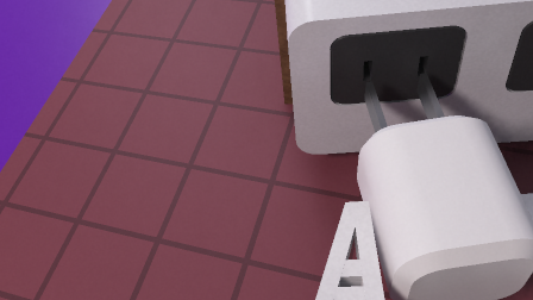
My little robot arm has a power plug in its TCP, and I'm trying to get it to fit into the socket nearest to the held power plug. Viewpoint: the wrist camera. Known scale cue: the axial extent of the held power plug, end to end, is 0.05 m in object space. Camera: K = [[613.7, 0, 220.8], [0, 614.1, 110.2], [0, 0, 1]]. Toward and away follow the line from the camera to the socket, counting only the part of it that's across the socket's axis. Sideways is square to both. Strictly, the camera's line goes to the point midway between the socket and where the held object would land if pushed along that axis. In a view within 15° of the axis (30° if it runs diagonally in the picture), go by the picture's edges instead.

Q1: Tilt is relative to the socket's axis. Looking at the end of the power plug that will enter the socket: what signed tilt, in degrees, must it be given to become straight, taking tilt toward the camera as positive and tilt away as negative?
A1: -4°
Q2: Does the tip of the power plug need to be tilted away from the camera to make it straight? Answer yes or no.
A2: yes
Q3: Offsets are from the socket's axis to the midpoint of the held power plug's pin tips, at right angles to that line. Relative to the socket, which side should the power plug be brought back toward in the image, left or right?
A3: Right
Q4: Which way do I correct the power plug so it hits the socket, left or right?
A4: right
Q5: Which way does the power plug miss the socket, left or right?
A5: left
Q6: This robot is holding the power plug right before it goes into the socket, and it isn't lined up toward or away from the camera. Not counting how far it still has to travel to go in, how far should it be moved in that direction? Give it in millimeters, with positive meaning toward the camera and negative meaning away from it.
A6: +3.3 mm
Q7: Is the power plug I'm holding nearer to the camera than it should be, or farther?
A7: It's farther than it should be.
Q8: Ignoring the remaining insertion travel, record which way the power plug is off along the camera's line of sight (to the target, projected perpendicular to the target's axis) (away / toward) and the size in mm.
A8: Away, 3.3 mm
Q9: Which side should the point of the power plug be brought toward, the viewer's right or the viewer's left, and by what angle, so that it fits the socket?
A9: The viewer's right, 6°
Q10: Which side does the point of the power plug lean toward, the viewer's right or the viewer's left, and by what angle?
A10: The viewer's left, 6°
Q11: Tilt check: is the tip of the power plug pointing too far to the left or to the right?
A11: left
